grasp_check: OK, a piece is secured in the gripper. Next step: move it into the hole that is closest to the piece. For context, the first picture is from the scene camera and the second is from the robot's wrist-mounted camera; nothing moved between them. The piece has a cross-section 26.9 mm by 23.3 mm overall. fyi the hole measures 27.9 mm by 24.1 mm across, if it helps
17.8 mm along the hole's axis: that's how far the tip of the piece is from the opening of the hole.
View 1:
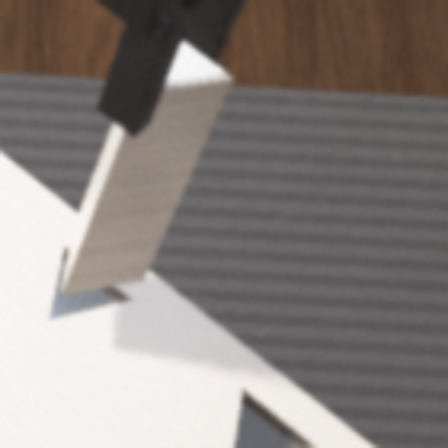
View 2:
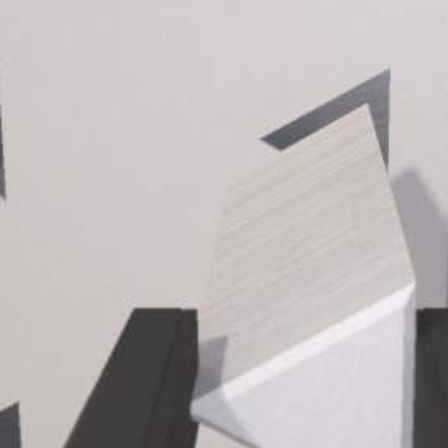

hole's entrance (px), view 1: (81,288)
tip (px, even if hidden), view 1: (92,269)
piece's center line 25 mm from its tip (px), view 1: (112,219)
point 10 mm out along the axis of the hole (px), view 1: (85,271)
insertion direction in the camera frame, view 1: [-0.01, 0.55, 0.84]
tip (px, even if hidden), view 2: (320,179)
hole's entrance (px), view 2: (345,142)
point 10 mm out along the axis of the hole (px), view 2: (338,153)
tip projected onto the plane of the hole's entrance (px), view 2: (333,157)
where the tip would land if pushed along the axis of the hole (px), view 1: (84,298)
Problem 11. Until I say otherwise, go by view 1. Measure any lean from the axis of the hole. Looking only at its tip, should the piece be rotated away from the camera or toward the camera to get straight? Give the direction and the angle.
Away from the camera, 7.1°
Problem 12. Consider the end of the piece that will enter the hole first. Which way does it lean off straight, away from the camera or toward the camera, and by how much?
Toward the camera, 7.1°
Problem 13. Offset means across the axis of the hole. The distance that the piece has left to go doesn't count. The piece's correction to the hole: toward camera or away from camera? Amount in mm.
Away from camera, 3.2 mm.
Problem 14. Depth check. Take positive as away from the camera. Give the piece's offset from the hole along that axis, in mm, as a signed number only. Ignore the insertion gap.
-3.2
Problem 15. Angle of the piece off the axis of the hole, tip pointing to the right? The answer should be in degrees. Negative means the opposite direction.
-5.1
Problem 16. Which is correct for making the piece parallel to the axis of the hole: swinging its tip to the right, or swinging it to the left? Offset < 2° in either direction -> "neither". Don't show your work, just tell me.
right
